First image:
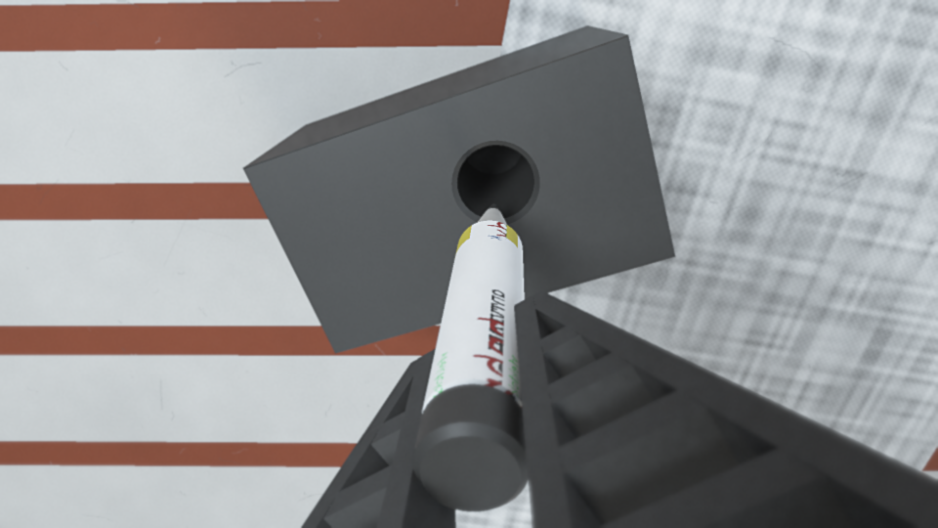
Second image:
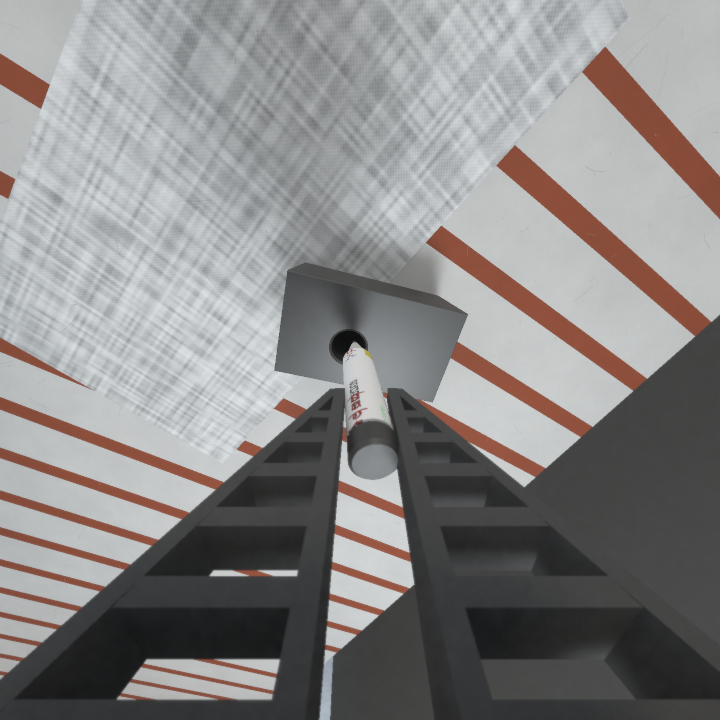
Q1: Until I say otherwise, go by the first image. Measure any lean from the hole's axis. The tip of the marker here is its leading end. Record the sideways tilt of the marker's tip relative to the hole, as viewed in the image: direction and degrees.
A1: Right, 3°
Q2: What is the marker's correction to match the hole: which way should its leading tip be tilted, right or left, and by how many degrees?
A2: Left, 3 degrees
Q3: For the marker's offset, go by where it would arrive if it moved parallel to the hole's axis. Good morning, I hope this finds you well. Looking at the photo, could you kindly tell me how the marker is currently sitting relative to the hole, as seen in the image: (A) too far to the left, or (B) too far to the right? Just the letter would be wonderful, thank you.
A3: A
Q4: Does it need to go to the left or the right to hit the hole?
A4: right
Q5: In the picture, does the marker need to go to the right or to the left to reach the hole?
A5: It needs to go to the right.
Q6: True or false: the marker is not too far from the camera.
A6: False
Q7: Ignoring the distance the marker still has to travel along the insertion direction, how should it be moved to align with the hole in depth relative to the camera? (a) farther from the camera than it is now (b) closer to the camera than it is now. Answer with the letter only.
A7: b
